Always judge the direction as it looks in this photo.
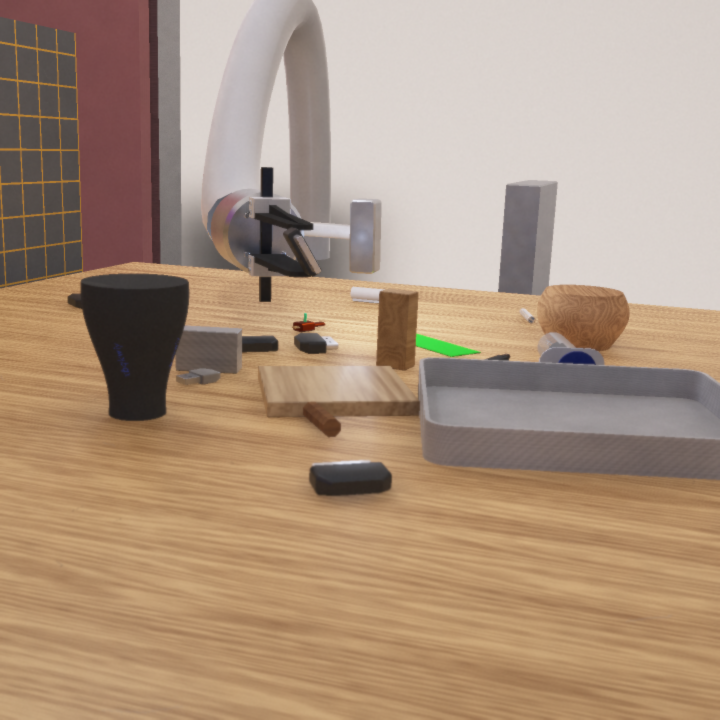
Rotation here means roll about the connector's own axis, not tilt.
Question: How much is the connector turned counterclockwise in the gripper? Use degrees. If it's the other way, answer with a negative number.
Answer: 31.6
